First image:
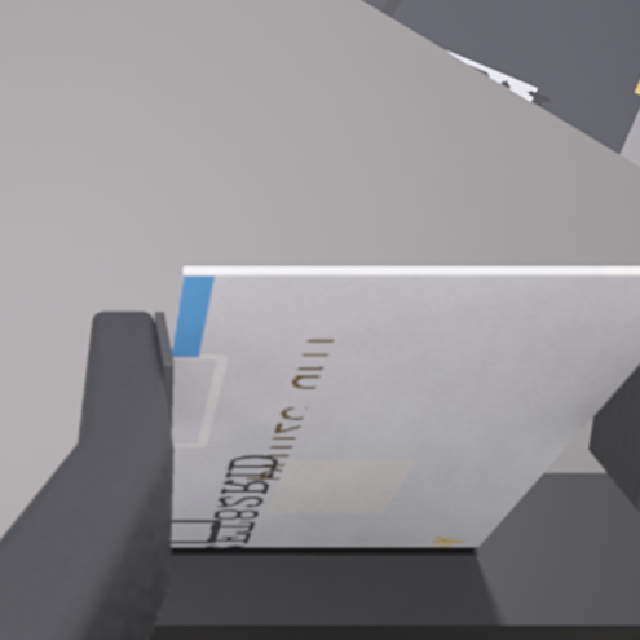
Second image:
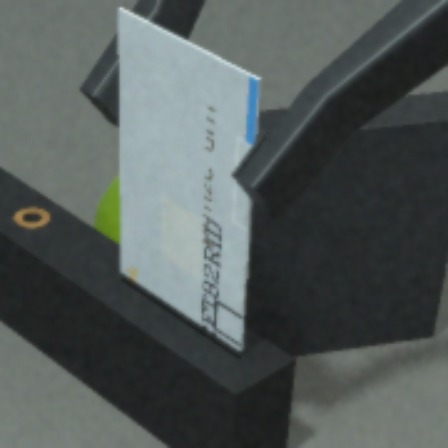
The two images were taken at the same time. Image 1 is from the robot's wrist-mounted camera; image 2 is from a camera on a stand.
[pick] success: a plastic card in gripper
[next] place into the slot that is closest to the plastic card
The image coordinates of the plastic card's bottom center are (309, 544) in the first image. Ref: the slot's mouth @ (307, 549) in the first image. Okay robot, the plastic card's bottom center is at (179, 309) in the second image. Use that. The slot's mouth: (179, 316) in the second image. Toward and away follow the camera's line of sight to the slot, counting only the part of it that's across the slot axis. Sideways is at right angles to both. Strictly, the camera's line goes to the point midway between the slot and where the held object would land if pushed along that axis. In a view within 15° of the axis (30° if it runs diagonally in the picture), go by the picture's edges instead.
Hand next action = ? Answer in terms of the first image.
It's lined up and straight, so push it straight in.
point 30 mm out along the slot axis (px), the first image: (342, 481)
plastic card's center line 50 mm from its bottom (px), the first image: (375, 416)
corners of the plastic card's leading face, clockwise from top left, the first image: (150, 541), (468, 541), (469, 547), (150, 547)
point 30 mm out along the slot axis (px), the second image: (181, 232)
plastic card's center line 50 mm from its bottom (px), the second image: (183, 164)
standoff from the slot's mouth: 2 mm
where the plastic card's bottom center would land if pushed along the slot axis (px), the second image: (179, 316)
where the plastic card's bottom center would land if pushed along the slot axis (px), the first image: (307, 549)
